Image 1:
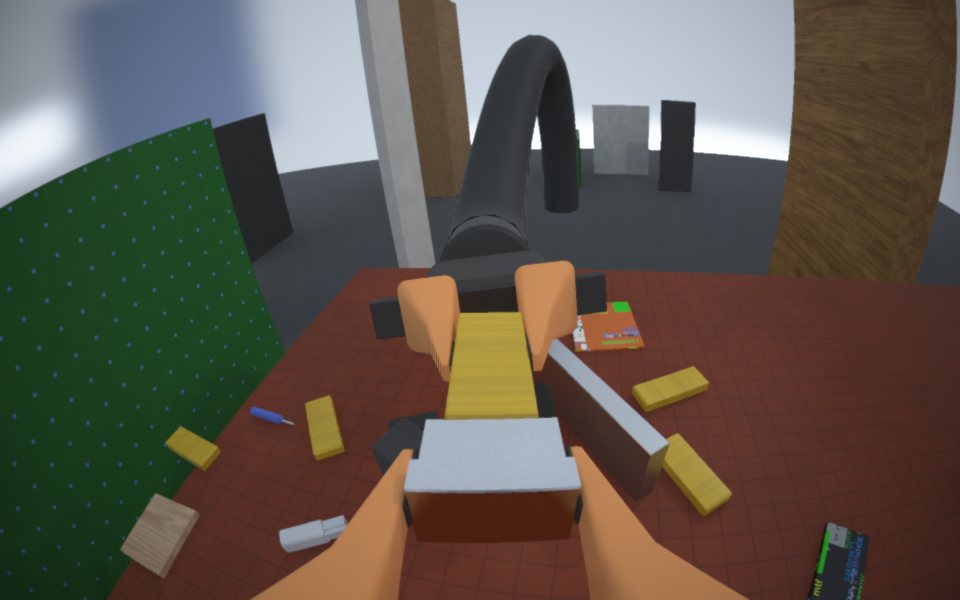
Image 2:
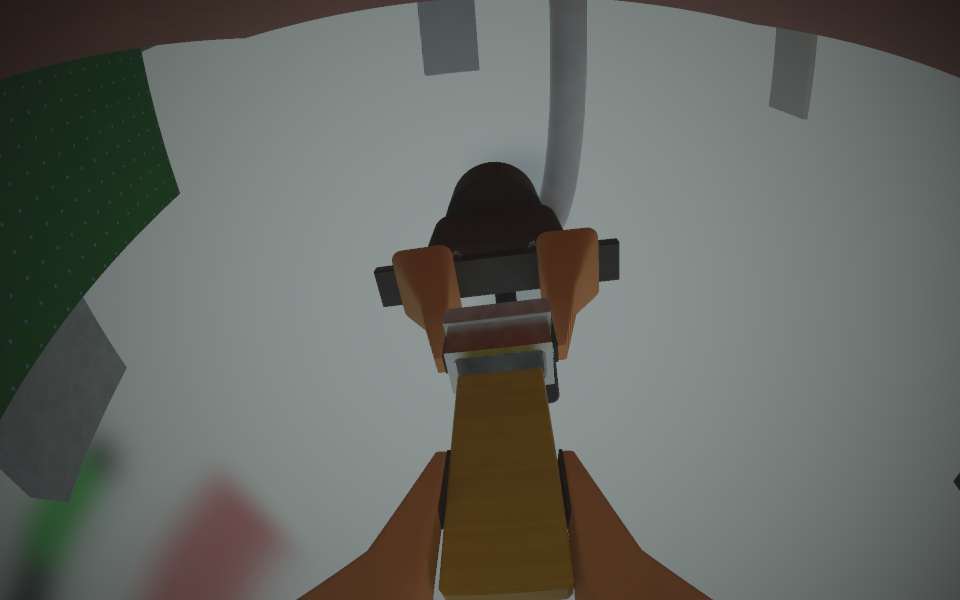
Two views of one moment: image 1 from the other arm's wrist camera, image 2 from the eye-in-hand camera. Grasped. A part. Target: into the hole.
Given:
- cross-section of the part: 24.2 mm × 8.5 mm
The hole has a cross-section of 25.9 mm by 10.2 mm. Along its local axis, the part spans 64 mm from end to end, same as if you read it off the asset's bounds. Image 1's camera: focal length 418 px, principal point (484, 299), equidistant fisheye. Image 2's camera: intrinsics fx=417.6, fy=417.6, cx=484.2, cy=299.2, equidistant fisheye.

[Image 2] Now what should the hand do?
It's lined up and straight, so guide it straight in.
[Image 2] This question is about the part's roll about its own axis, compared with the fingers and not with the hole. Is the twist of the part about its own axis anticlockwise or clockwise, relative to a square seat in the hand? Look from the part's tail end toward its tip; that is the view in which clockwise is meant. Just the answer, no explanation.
Anticlockwise
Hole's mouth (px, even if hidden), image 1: (491, 443)
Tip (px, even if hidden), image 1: (491, 430)
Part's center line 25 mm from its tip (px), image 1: (491, 377)
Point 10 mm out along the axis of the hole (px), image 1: (491, 418)
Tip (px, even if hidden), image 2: (501, 380)
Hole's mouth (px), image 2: (500, 369)
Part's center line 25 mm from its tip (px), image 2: (503, 445)
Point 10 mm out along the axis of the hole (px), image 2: (501, 391)
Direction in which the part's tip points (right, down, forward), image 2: [0.01, -0.48, 0.88]
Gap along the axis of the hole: 4.8 mm
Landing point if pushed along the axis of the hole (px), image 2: (500, 370)
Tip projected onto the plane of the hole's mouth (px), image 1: (491, 442)
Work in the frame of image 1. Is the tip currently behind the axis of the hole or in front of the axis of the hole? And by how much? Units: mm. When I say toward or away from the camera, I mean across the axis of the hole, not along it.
In front, 0.2 mm
